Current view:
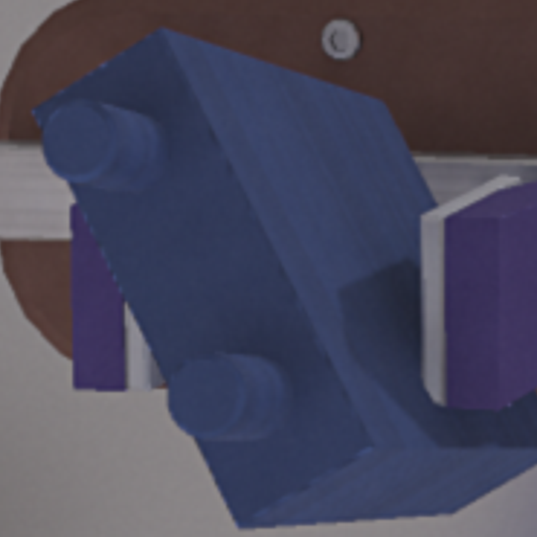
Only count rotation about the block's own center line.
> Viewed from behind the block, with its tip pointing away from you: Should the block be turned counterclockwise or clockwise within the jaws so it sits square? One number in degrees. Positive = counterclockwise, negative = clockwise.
32
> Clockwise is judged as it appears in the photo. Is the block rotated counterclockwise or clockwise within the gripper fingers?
counterclockwise
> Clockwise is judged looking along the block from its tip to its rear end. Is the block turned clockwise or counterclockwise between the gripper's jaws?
counterclockwise
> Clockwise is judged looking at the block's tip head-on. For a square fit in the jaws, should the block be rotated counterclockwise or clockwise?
clockwise
